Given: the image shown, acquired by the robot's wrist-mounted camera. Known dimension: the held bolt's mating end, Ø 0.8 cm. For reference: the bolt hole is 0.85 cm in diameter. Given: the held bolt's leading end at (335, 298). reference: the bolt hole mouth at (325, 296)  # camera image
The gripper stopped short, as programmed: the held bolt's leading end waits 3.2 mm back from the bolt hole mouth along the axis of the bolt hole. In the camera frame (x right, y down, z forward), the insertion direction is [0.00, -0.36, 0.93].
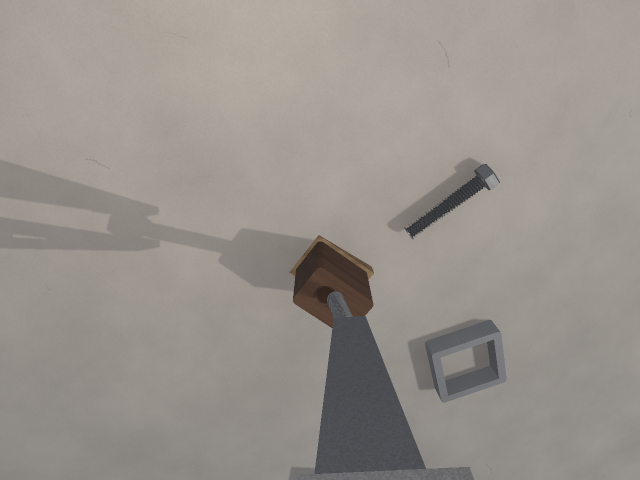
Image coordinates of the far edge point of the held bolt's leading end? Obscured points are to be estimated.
(335, 306)

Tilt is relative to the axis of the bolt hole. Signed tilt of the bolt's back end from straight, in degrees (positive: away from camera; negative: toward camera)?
-3°

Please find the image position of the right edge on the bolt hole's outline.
(334, 296)

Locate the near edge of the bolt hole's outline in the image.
(324, 288)

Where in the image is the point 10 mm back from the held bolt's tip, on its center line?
(339, 308)

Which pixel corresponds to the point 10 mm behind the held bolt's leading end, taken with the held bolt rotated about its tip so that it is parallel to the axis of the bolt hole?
(335, 309)

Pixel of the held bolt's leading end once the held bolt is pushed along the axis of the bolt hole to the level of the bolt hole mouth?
(334, 295)

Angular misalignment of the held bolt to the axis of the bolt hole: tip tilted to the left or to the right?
left

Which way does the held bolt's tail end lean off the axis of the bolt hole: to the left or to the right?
right

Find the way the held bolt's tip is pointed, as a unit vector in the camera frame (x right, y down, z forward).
[-0.14, -0.30, 0.94]
